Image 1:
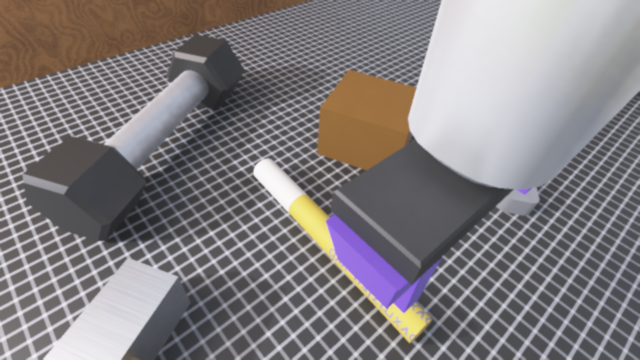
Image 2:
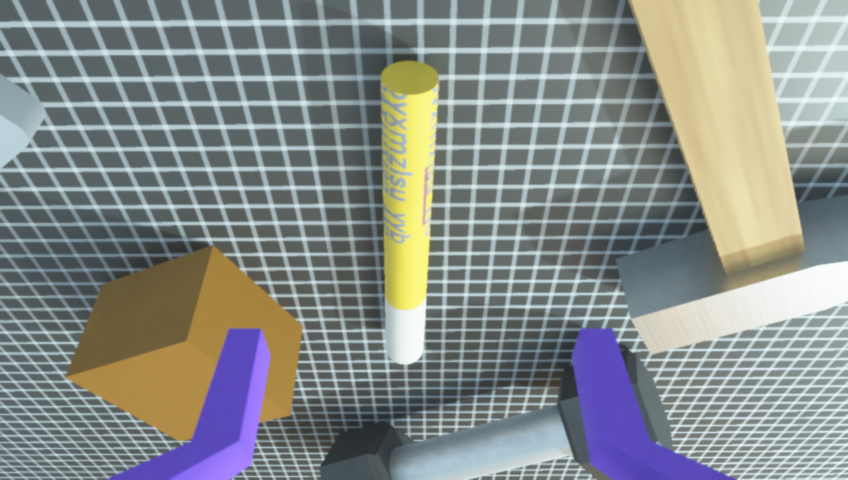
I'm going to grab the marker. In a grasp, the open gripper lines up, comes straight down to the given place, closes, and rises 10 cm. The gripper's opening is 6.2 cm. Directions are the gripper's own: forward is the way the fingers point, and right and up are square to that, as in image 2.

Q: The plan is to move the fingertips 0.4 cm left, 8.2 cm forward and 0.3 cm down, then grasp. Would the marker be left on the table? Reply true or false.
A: false
